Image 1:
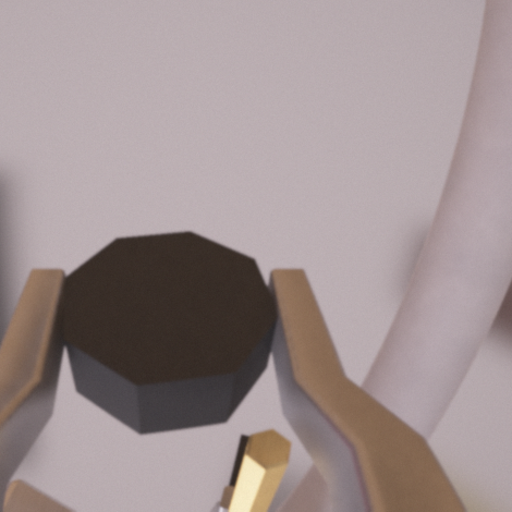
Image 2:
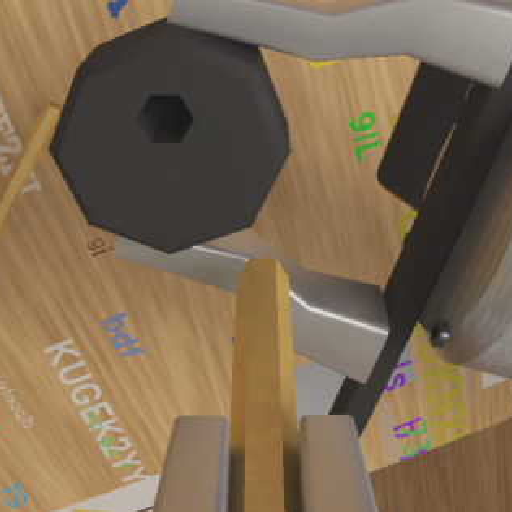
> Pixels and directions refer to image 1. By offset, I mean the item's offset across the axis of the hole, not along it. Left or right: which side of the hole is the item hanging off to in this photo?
right
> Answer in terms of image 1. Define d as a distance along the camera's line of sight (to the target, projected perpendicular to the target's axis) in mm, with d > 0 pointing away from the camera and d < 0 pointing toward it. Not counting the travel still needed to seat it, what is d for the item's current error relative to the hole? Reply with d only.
-18.5
